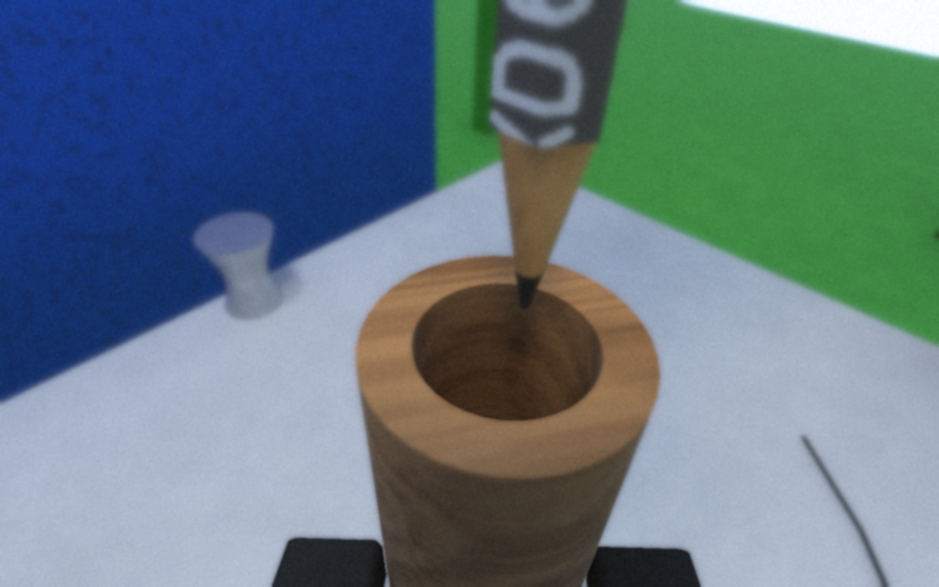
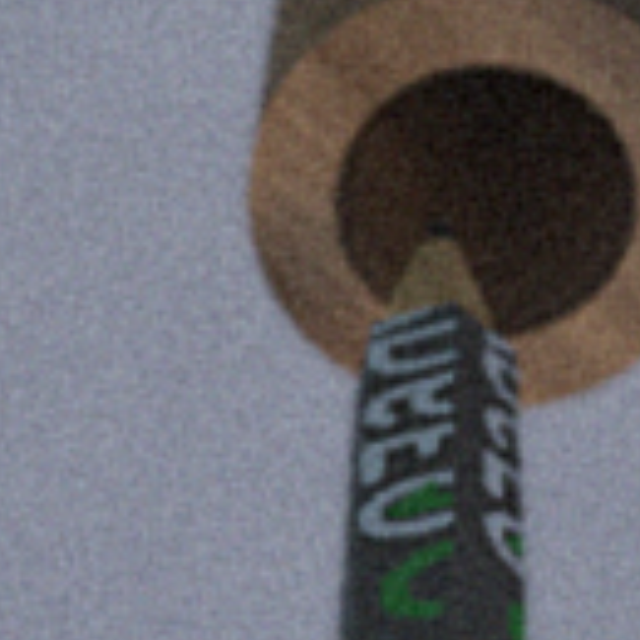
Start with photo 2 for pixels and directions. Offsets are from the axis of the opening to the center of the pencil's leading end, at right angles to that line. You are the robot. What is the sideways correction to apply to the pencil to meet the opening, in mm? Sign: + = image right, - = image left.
+2.3 mm
